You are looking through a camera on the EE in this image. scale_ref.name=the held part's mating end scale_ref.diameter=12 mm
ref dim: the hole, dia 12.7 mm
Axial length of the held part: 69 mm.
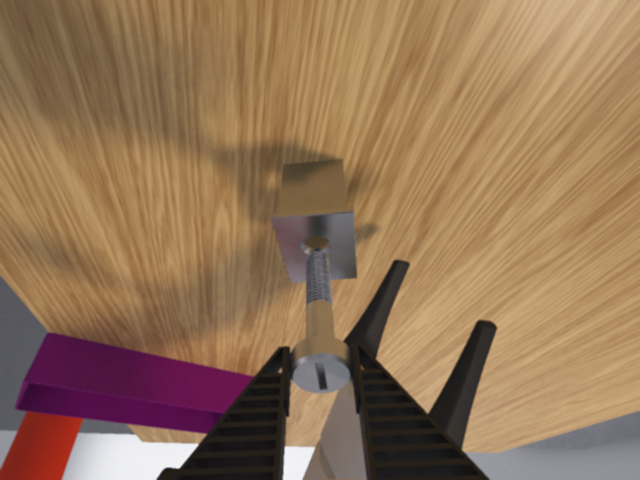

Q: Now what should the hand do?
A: Swing the held part's tail end 17.1 degrees away from the camera, pivoting on its leading end. Shift the held part 0.7 mm left and 1.7 mm toward the camera. Then guide it straight in.

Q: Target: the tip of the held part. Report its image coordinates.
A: (317, 260)

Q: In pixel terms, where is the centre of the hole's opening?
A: (316, 246)

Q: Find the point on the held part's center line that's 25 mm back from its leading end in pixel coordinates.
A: (318, 292)

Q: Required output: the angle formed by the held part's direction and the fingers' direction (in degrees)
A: 0.0

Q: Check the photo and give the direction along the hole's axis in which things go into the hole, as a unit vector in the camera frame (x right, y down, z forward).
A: [-0.01, -0.78, 0.63]

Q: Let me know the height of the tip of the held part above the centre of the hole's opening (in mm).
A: 7.9

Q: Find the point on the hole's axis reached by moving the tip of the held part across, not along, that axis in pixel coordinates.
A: (316, 258)

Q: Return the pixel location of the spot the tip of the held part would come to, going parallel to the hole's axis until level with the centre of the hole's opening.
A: (317, 247)
